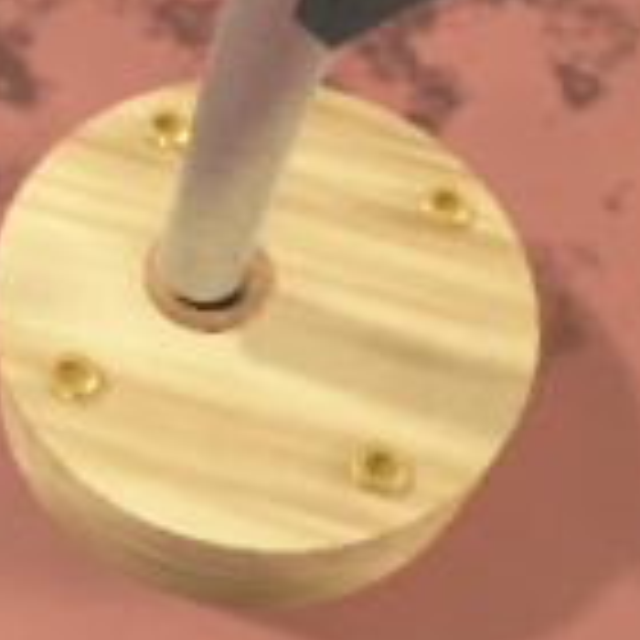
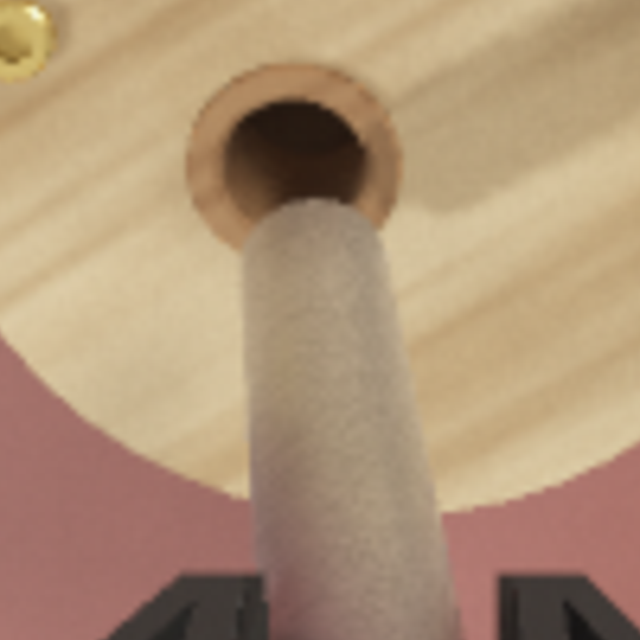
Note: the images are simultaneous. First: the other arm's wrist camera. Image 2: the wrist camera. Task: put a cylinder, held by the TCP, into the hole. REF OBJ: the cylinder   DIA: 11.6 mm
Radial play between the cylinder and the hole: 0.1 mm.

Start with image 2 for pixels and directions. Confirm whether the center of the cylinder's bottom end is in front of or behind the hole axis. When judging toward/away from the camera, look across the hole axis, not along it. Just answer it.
behind
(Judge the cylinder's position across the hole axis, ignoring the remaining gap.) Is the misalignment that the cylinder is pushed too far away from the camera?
Yes
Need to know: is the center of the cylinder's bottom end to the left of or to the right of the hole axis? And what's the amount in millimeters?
right, 3 mm
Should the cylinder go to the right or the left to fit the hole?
It should go to the left.
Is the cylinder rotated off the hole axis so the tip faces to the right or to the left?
left
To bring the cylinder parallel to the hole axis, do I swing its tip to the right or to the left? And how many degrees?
right, 6 degrees
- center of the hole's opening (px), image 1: [209, 271]
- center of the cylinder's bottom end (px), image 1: [200, 260]
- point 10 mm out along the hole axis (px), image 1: [216, 230]
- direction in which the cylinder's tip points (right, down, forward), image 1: [-0.10, 0.39, 0.92]
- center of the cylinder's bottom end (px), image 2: [313, 268]
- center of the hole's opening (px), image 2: [293, 171]
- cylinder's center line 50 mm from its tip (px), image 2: [356, 602]
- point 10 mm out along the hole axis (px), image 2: [285, 216]
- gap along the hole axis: 10 mm
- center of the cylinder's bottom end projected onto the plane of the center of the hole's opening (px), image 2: [320, 222]
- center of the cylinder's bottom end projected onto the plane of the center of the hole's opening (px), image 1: [194, 300]
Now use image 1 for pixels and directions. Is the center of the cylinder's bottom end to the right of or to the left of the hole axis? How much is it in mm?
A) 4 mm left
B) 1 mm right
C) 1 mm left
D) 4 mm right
C
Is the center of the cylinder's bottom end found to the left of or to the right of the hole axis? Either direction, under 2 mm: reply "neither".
neither
